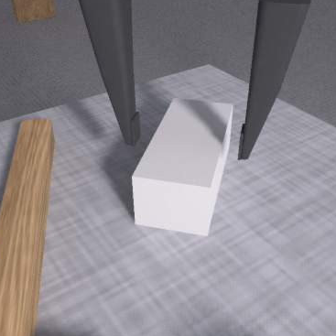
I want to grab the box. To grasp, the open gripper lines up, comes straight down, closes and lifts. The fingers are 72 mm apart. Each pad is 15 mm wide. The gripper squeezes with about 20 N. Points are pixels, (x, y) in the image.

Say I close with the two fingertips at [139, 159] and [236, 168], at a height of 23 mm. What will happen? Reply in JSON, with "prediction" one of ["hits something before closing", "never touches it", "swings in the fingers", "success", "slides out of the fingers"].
{"prediction": "success"}
